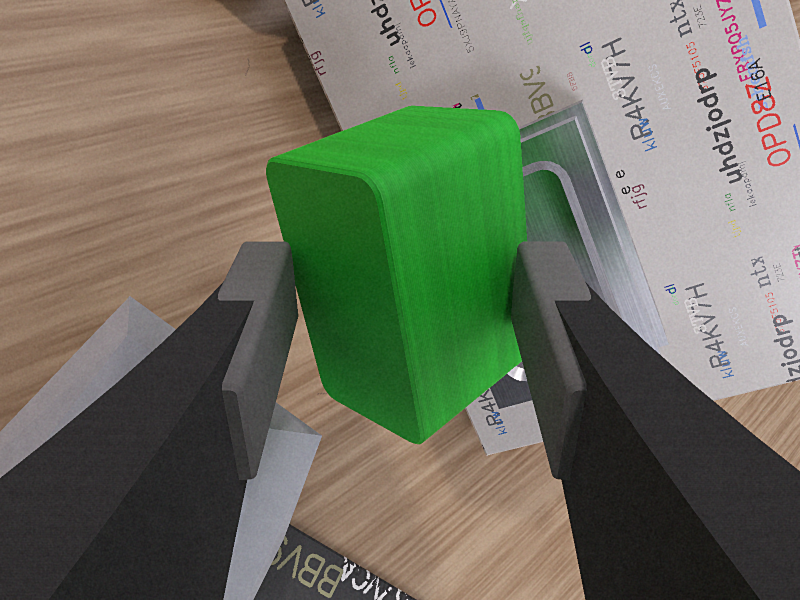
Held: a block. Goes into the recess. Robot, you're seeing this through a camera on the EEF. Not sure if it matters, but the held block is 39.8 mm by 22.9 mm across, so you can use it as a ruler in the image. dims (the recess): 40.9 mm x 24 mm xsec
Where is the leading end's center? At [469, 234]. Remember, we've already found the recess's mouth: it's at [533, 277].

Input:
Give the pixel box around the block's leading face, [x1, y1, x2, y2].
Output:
[402, 107, 534, 356]
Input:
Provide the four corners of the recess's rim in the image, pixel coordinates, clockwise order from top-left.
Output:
[444, 209], [553, 165], [621, 346], [515, 376]
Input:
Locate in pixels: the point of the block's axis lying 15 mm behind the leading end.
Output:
[403, 273]
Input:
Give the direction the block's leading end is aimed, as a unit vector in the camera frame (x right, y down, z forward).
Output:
[0.70, -0.44, 0.56]
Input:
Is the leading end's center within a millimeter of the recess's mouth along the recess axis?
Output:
No
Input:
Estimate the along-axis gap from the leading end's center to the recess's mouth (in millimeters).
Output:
33.3
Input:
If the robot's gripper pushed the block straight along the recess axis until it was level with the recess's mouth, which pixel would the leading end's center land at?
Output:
[496, 197]
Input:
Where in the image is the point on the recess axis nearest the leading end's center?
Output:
[517, 336]
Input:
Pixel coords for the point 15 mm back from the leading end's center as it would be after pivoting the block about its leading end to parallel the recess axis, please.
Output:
[451, 259]
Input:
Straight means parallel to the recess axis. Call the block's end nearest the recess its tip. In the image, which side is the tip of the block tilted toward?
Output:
Right
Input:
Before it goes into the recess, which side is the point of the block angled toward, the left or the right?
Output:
It's angled toward the right.
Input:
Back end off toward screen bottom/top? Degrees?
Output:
Toward screen bottom, 13°
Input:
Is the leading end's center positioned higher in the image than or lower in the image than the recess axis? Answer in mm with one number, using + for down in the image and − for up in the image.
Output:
-16.7
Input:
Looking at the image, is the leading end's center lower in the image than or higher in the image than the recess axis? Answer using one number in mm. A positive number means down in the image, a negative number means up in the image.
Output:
-16.7
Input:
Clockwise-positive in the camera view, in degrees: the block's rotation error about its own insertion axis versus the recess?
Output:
21°
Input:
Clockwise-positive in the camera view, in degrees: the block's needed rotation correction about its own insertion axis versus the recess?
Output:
-21°
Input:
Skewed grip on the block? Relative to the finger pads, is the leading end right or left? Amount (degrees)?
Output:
44° right
